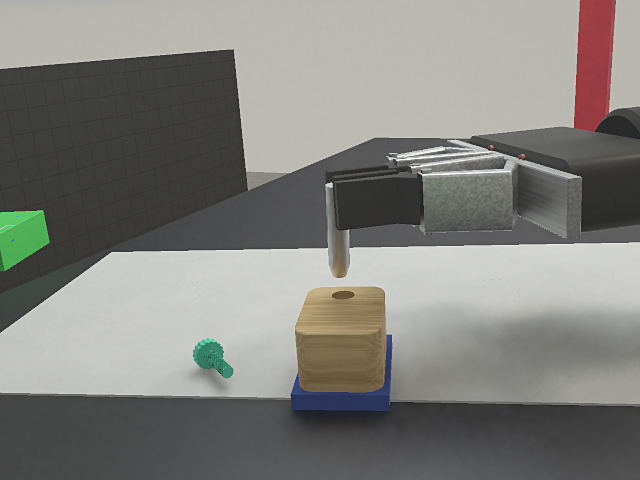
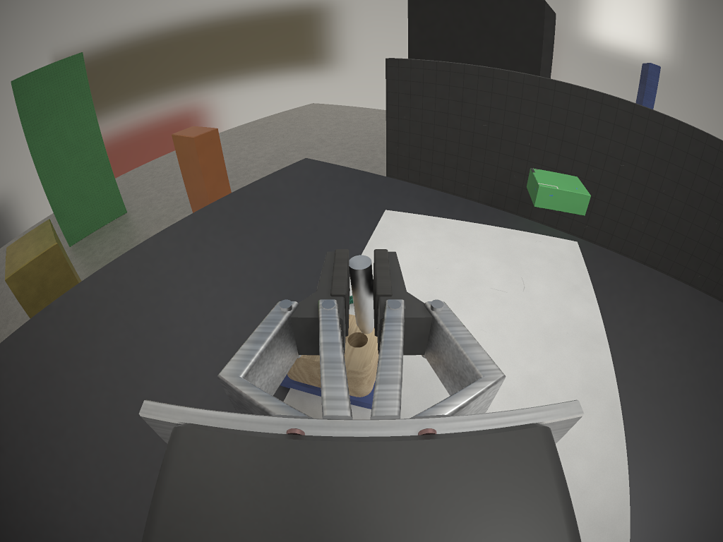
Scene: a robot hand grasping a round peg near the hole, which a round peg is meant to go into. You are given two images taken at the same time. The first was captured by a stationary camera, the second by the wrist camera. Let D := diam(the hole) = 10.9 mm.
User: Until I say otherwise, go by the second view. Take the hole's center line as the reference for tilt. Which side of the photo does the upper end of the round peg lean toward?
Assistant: The left.

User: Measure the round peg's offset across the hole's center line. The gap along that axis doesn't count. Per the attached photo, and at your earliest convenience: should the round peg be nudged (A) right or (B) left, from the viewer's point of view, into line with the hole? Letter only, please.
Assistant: B
